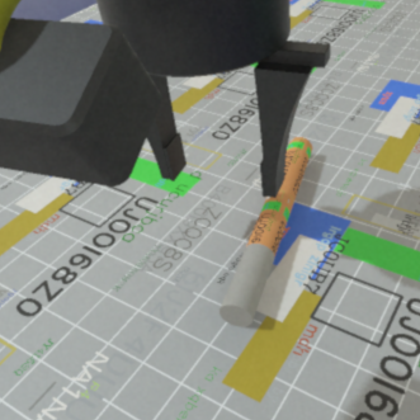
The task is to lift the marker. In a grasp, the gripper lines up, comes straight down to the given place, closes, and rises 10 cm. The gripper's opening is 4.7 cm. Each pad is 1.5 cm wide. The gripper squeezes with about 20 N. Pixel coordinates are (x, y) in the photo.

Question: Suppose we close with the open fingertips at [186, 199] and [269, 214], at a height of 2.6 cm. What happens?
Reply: The fingers miss it, and close on air.
